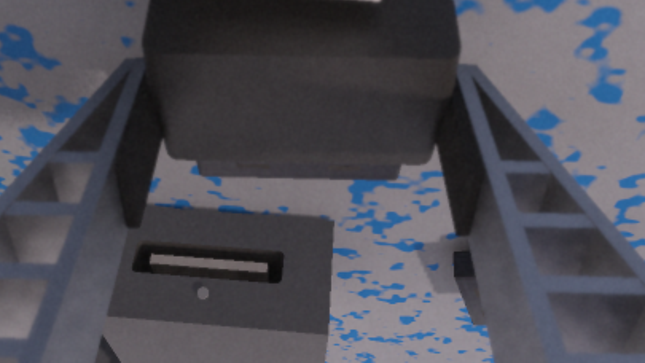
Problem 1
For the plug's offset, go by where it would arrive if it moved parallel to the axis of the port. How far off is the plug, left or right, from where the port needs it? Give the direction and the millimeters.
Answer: 15.5 mm right
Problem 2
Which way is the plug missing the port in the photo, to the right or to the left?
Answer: It's missing it to the right.
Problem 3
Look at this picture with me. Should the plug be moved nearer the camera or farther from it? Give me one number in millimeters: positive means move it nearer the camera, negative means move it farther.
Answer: -3.8 mm
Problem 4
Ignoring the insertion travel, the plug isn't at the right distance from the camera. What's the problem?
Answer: It's too close to the camera.
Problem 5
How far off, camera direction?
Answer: 3.8 mm too close to the camera.
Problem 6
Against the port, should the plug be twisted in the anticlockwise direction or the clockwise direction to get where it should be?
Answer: clockwise
